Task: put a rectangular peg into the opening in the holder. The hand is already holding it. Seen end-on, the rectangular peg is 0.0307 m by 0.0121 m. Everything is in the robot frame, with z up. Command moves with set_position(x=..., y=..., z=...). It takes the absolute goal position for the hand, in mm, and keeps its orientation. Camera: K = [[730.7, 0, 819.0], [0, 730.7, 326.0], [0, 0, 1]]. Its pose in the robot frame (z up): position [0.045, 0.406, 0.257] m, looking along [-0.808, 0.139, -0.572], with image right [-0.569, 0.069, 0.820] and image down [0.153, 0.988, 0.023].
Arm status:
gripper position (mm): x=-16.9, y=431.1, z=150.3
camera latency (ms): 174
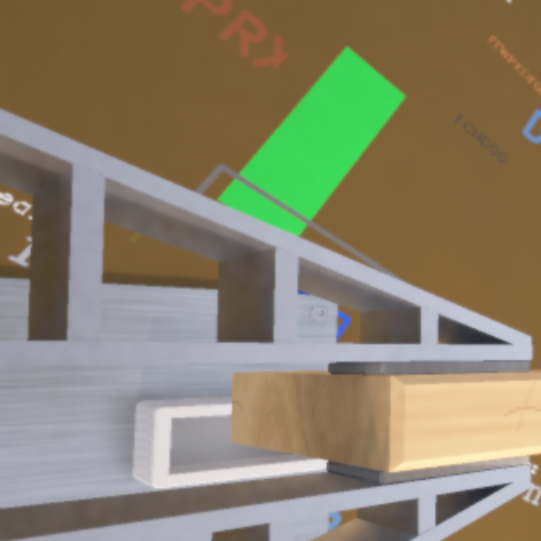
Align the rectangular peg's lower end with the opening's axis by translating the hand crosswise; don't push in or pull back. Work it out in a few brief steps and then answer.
Now at x=-16.9, y=431.1, z=150.3
Move by x=-9.9, y=19.9, z=0.0
x: -16.9 - 9.9 = -26.8
y: 431.1 + 19.9 = 451.0
z: 150.3 + 0.0 = 150.3
So: set_position(x=-26.8, y=451.0, z=150.3)
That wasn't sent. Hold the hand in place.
set_position(x=-16.9, y=431.1, z=150.3)
